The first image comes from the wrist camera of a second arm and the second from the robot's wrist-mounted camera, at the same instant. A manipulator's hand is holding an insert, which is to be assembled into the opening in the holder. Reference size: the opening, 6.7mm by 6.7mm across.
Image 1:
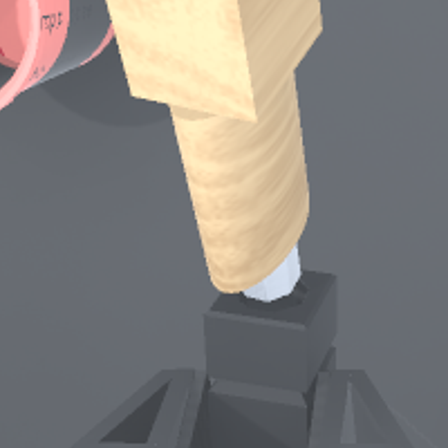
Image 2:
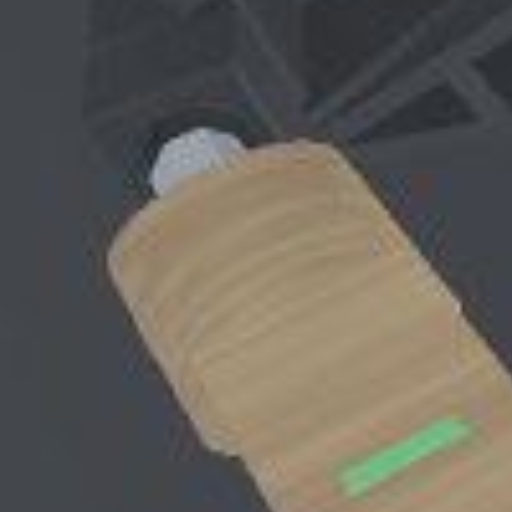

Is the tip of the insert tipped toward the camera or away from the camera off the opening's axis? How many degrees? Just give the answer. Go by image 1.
away, 17.6°
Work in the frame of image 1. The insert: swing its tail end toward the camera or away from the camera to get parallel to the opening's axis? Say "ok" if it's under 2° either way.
away
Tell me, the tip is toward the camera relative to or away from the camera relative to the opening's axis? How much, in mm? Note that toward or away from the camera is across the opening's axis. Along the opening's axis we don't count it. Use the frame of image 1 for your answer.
away, 0.2 mm
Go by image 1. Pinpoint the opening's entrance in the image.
[272, 291]
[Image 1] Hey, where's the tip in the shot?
[269, 278]
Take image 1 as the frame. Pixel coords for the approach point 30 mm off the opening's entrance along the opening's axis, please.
[265, 4]
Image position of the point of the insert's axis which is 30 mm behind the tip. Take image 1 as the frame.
[226, 34]
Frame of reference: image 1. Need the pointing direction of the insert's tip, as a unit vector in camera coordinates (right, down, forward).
[-0.01, 0.74, 0.67]
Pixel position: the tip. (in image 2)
[199, 170]
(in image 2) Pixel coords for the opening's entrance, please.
[198, 153]
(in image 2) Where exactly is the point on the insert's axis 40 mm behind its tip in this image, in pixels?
[412, 488]
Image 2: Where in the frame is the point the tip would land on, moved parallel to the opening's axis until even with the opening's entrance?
[200, 157]
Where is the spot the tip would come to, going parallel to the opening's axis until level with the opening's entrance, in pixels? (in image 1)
[269, 290]
